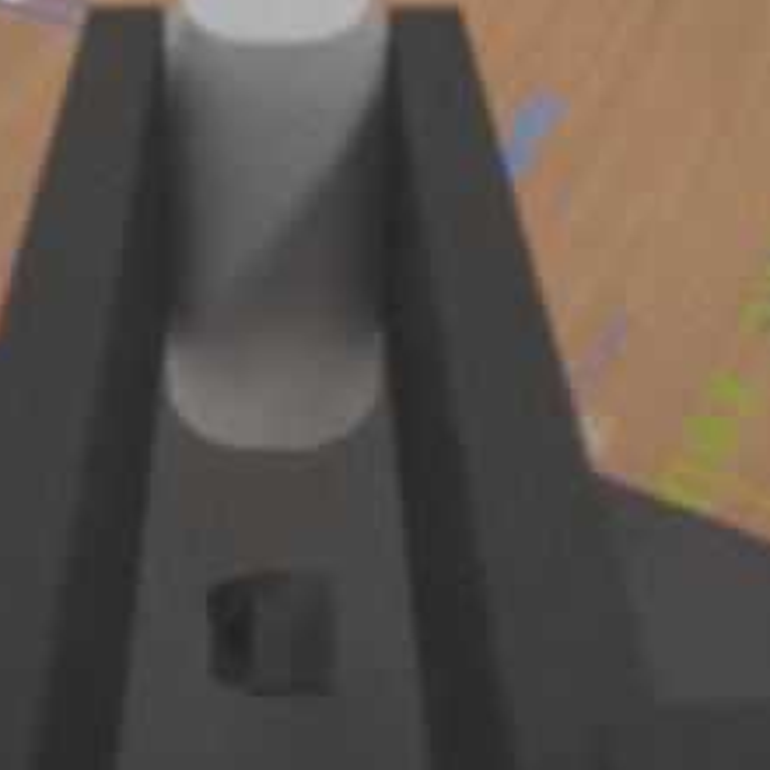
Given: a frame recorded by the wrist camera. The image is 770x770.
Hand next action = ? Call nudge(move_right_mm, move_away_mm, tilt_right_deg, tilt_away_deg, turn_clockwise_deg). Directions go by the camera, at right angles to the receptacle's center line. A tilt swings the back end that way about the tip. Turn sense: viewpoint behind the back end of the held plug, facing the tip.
nudge(-0.2, 0.2, 0, 0, 0)
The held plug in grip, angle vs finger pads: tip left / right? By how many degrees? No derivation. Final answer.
0 degrees
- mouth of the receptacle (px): [270, 631]
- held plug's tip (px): [273, 511]
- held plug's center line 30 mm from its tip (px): [275, 122]
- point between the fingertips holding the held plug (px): [275, 164]
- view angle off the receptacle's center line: 35 degrees
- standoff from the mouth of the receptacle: 11.6 mm
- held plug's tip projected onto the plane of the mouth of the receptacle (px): [272, 634]
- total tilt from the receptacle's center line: 0 degrees
